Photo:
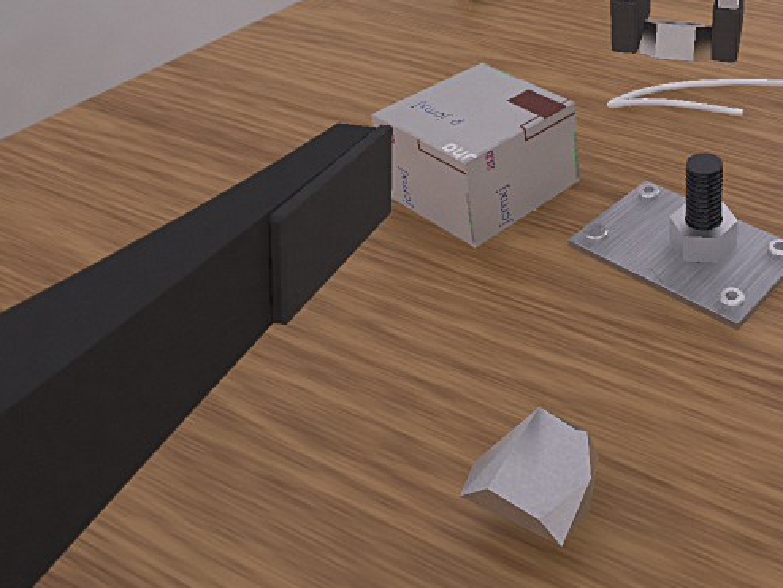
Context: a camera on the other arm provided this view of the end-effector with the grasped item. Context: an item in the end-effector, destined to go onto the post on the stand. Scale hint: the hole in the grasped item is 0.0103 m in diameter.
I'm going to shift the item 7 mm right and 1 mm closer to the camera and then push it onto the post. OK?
No. Swing the item's back end 3.9° left and 21.0° closer to the camera, pivoting on its leading end. Then make that move, and push it straight on.
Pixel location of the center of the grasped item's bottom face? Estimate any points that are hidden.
(677, 57)
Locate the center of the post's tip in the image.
(704, 162)
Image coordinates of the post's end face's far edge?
(704, 152)
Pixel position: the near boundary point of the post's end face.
(704, 172)
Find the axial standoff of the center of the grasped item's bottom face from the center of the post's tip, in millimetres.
30 mm
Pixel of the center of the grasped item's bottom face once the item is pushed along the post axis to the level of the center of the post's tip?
(677, 159)
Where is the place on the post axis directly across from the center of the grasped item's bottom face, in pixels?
(705, 59)
